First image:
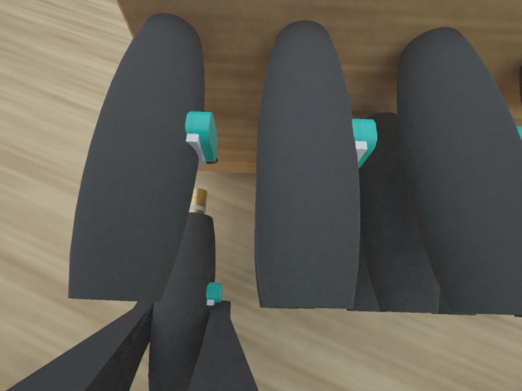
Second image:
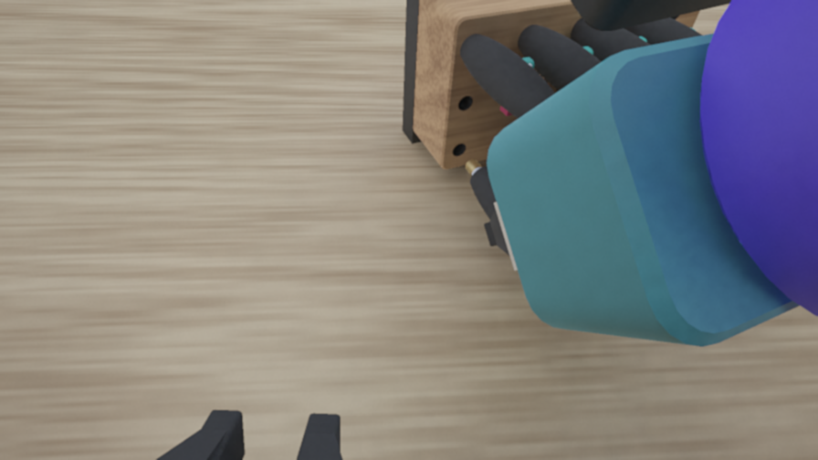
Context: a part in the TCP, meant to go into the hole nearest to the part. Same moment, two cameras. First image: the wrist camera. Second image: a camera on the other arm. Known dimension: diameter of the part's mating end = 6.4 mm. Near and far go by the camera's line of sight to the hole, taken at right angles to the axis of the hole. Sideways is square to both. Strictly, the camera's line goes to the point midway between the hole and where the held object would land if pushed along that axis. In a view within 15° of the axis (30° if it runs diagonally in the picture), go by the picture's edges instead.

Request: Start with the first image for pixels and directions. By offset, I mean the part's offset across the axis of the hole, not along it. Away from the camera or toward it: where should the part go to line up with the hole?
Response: Away from it

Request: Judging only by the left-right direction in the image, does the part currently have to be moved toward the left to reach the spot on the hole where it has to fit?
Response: No

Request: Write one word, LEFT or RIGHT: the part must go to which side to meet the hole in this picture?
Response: RIGHT

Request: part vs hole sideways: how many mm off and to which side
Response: 2.0 mm, left
